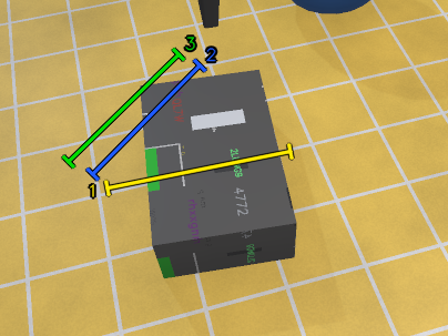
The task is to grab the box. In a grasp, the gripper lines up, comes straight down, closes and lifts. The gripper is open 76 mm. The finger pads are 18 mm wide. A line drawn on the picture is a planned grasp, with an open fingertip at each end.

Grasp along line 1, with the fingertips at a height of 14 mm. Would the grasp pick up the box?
Yes
